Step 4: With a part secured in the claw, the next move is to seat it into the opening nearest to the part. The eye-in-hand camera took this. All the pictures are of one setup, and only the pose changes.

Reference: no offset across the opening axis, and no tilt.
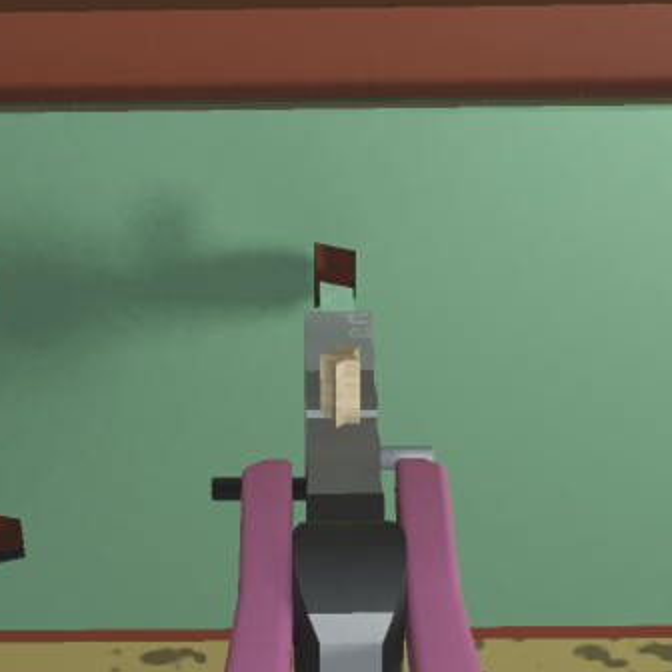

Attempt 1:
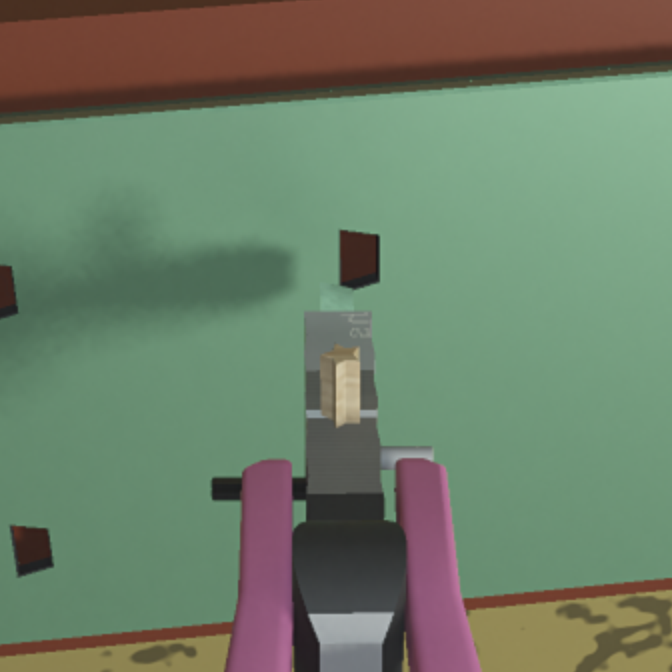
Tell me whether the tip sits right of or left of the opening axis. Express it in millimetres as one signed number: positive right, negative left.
-4
